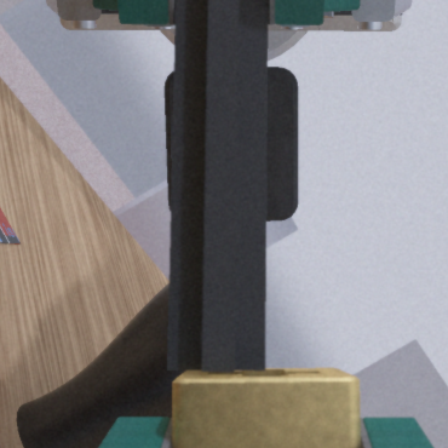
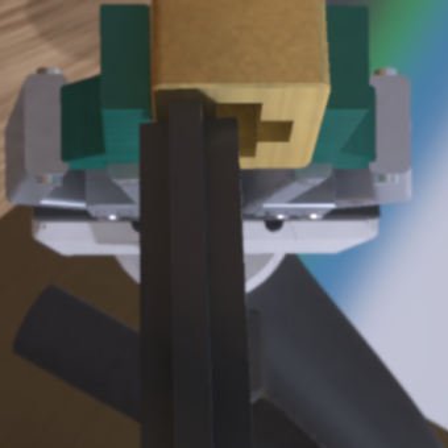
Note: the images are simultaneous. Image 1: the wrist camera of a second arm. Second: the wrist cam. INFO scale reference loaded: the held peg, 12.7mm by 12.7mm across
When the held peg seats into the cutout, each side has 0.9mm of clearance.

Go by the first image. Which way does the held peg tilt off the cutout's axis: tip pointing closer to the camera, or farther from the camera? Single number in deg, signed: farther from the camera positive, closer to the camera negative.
-1
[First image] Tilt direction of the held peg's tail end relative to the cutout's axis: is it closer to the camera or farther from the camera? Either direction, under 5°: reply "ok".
ok
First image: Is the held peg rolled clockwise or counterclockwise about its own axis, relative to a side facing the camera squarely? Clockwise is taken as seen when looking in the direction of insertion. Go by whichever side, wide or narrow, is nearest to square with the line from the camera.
counterclockwise
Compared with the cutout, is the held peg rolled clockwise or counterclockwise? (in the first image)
counterclockwise
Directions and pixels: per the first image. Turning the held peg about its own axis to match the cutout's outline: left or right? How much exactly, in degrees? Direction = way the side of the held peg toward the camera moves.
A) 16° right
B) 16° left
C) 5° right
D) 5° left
D
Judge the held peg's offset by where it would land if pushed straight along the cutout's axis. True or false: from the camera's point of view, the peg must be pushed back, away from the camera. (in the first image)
False
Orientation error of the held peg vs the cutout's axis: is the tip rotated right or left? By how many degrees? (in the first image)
left, 1°
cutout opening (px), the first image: (264, 372)
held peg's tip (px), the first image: (215, 370)
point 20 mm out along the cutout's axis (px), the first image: (263, 219)
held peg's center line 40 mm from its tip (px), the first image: (220, 76)
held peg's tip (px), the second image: (189, 128)
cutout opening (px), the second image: (237, 132)
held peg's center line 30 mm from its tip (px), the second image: (195, 350)
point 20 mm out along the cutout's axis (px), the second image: (241, 274)
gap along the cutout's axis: 0.3 mm
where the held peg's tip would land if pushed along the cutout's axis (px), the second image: (189, 125)
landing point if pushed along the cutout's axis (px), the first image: (215, 372)
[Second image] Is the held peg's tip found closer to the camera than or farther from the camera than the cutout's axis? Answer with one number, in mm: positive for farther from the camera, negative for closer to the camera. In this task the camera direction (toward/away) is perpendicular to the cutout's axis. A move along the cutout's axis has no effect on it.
-1.8
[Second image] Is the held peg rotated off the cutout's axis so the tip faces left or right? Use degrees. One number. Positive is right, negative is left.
-1
